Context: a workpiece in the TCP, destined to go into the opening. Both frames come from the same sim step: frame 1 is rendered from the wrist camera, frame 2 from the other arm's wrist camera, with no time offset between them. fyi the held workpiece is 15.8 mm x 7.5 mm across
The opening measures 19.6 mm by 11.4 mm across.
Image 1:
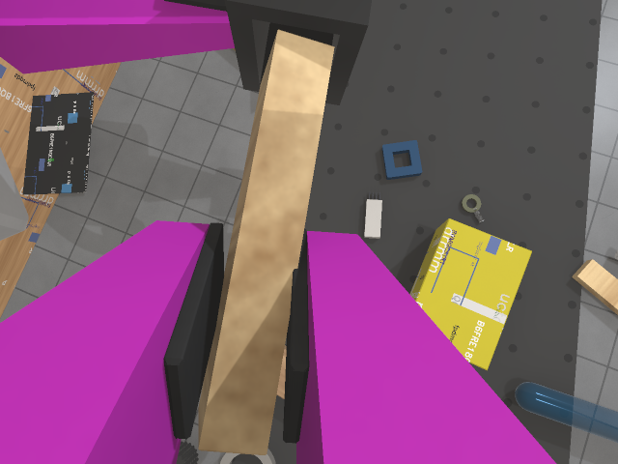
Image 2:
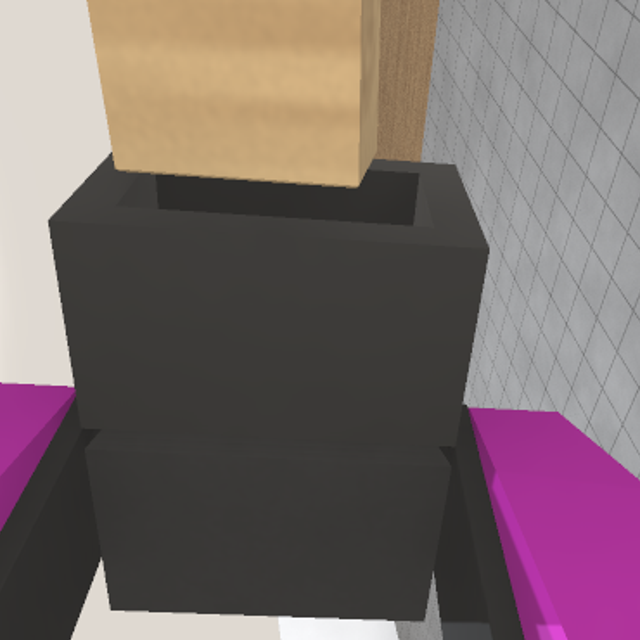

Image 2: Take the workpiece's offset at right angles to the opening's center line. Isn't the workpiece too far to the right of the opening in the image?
No
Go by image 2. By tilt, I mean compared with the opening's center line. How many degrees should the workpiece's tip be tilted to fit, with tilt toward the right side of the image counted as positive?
-3°
